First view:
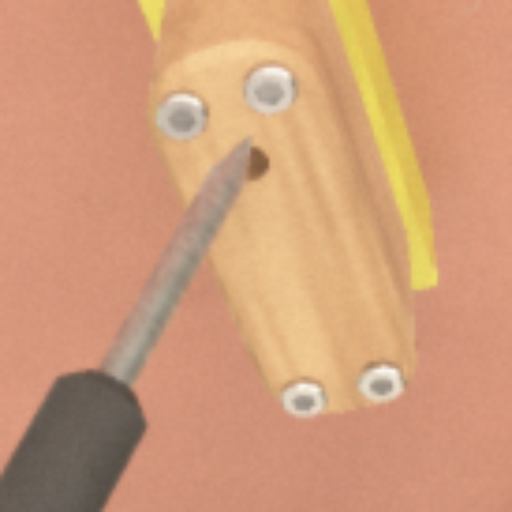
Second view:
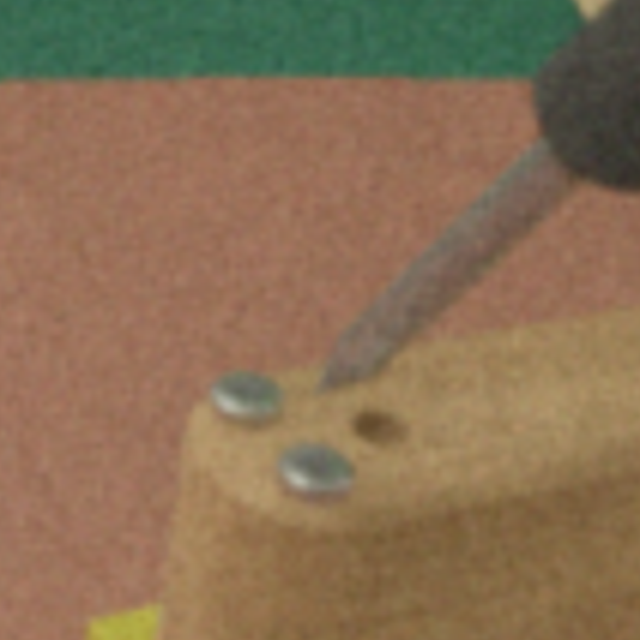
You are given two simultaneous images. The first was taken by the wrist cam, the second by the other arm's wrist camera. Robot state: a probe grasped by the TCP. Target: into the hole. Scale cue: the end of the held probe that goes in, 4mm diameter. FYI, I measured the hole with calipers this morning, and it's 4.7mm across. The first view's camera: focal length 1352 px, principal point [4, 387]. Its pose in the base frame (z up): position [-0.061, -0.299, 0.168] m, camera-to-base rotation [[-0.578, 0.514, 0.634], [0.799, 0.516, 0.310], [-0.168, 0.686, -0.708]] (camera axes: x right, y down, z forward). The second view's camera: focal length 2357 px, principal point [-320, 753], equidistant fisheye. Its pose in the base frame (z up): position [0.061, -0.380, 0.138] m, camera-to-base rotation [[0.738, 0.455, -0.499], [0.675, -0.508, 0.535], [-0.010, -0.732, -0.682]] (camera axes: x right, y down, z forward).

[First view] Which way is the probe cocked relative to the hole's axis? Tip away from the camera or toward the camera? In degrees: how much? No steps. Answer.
Toward, 21°
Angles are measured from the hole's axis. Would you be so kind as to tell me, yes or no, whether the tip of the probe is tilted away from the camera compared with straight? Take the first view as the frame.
No
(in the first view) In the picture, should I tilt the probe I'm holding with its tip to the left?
Yes
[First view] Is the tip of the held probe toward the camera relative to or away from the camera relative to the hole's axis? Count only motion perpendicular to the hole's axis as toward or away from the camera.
Toward
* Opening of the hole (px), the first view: [247, 164]
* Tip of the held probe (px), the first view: [250, 136]
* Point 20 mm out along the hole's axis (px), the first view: [239, 280]
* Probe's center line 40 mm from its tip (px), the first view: [72, 454]
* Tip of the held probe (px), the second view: [317, 395]
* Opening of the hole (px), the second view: [380, 428]
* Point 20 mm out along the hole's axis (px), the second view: [426, 192]
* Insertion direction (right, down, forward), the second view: [0.01, 0.73, 0.68]
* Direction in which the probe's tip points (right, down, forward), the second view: [-0.31, 0.38, 0.87]
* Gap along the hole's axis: 2.6 mm
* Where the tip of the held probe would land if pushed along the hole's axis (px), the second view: [311, 424]
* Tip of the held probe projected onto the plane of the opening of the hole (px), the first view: [251, 122]
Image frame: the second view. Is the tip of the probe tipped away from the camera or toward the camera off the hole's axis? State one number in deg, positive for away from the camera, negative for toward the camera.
16
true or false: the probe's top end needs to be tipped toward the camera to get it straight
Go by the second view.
false
